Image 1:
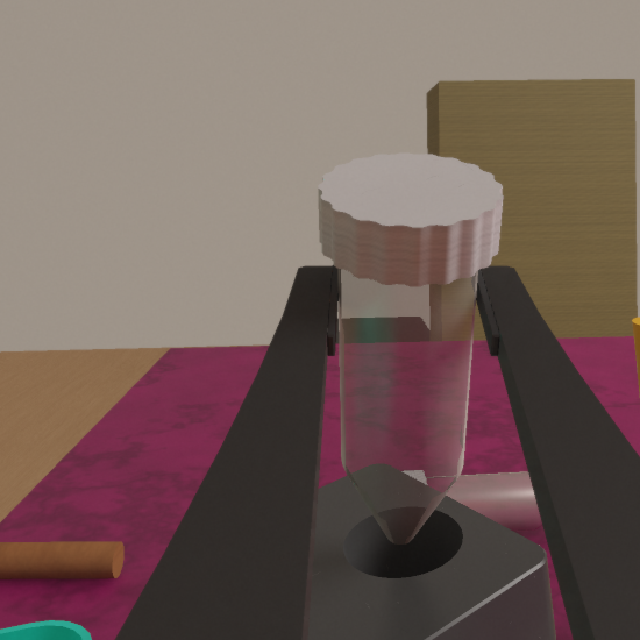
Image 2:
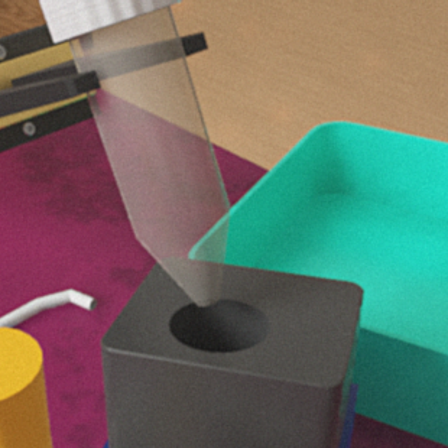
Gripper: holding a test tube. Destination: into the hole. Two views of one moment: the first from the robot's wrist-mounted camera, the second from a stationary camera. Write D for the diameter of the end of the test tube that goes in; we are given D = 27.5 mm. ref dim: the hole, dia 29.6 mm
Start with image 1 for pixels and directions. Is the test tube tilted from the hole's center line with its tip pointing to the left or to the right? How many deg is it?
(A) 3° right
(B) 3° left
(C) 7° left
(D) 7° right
C
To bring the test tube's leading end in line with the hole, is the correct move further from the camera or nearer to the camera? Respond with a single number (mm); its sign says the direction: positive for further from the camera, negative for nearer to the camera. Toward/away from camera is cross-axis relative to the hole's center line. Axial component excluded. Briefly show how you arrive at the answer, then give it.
Image 1: tip at (399, 532), hole at (402, 539)
Image 2: tip at (208, 301), hole at (219, 324)
Let g be the gap along the axis, d the offset away from image 1's camera, and s the offset to the right in image 1
s ≈ -0.5 mm
In image 1 it looks 1.6 mm out along the axis: 0.85 g + 0.52 d = 1.6
In image 2 it looks 6.7 mm out along the axis: 0.85 g - 0.39 d - 0.36 s = 6.7
Solving: g = 5.2 mm, d = -5.4 mm
So: 5.4
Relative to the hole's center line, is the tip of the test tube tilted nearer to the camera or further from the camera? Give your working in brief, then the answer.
If it were straight, the test tube would be seen about 59° from end-on
It's seen about 41° from end-on
Its tail end leans 59 - 41 = 18° nearer to the camera, so its tip points further from the camera
So: further
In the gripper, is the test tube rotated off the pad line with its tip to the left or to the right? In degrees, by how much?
0°
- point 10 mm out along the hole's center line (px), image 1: (397, 501)
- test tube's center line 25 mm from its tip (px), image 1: (402, 452)
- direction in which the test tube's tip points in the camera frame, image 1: [0.00, 0.91, 0.41]
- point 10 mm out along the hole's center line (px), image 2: (220, 294)
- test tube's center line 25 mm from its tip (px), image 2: (182, 220)
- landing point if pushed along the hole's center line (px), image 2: (208, 316)
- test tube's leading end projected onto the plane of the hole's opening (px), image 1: (402, 553)
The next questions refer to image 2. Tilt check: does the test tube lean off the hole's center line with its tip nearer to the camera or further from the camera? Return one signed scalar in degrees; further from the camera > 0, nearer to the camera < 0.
-10
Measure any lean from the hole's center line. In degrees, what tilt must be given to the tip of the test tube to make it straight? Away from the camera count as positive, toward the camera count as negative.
+10°
